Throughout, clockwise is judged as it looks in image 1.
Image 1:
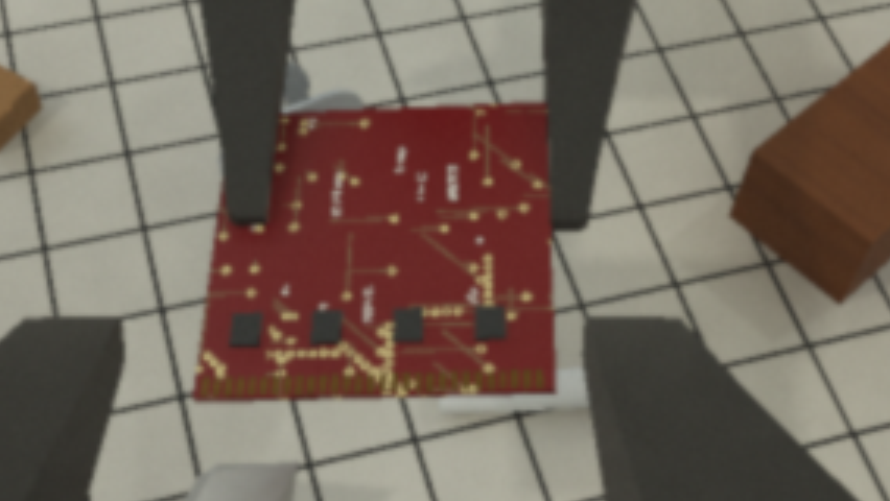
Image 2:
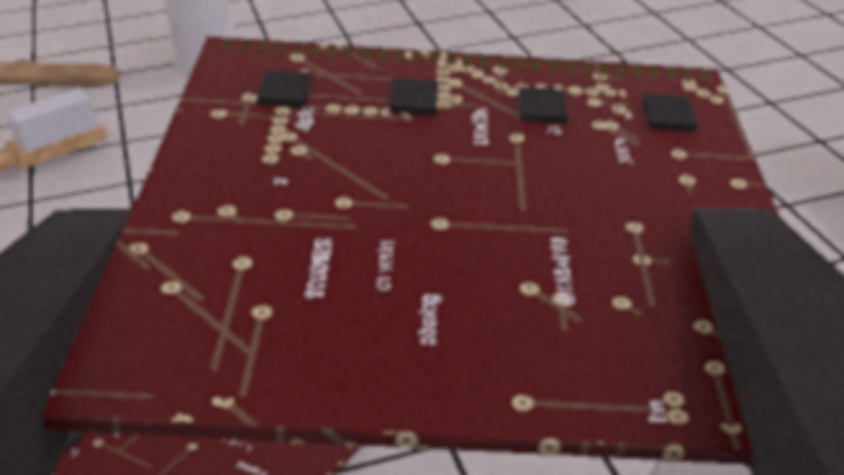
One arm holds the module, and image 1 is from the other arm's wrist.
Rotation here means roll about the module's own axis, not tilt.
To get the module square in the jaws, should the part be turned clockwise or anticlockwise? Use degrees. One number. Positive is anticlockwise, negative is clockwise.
-4
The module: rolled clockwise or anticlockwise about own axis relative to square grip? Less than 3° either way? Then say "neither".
anticlockwise
